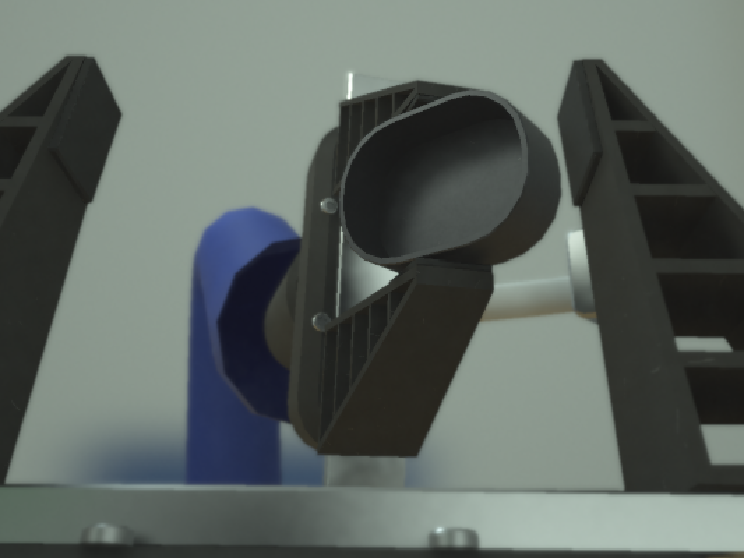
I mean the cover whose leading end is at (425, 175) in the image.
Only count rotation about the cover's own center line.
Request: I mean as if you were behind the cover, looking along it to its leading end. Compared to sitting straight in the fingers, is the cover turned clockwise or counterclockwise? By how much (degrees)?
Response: Clockwise, 5°
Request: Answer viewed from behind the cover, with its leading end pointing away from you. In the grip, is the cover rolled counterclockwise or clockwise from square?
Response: Clockwise
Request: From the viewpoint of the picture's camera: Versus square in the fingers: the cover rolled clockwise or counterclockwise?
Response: Counterclockwise
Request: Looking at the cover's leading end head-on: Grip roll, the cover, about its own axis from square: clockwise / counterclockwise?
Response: Counterclockwise
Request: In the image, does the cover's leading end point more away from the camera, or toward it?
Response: Toward
